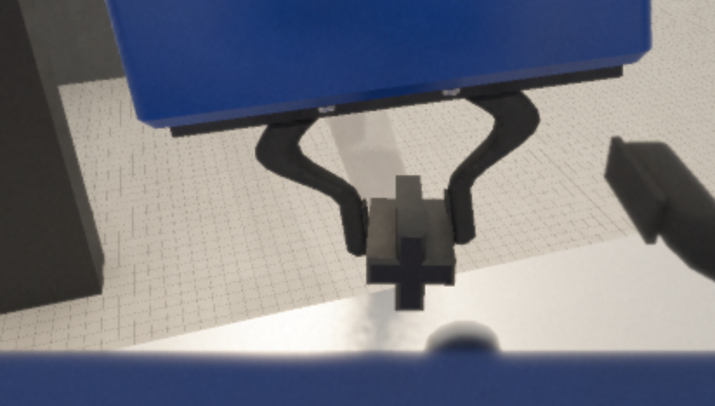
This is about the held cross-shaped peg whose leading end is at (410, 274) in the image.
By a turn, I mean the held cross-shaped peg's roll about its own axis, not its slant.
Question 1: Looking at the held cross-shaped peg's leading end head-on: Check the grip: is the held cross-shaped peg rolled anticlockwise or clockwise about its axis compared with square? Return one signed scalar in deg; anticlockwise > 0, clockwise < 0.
-8.6
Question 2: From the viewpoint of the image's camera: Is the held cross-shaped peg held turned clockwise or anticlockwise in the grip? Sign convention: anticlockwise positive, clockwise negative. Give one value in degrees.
-8.6
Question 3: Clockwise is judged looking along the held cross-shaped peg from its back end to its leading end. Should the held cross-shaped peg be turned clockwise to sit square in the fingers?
yes
